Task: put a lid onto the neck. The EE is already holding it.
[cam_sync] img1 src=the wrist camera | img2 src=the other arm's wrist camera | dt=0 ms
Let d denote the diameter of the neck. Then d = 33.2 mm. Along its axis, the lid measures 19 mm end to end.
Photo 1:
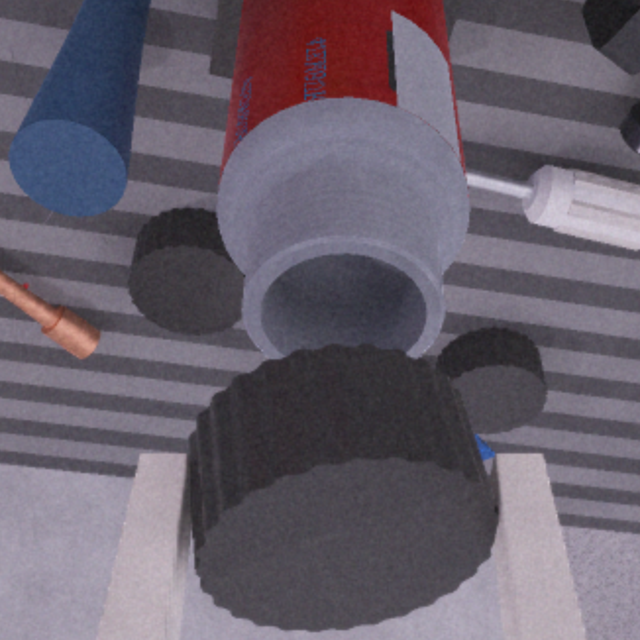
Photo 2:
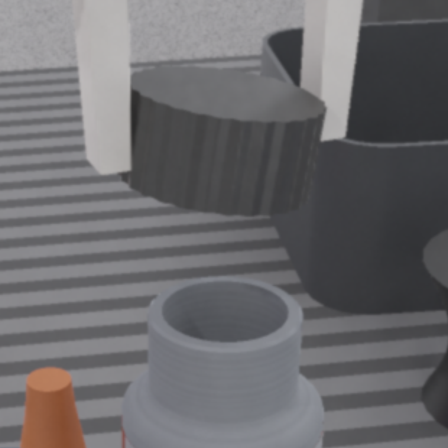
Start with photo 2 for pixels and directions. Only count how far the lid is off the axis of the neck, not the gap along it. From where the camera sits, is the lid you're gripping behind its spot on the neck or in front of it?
Behind

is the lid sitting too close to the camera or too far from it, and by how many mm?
too far from the camera, 2 mm

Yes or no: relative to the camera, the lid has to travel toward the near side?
Yes

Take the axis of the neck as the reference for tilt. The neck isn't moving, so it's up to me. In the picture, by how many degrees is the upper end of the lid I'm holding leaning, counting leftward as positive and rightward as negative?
-7°

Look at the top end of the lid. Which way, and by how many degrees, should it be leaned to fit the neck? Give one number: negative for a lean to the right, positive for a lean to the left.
+7°

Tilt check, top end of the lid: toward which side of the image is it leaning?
Right

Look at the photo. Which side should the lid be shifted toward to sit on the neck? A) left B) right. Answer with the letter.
B

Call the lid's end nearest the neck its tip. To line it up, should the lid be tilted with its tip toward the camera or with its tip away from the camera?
Tilt it 5° with its tip away from the camera.

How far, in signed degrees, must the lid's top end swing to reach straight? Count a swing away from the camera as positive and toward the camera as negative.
-5°
